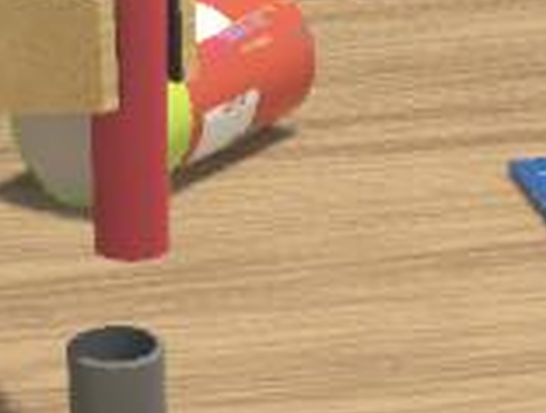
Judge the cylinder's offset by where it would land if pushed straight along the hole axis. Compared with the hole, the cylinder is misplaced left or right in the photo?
Right
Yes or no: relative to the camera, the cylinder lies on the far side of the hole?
Yes
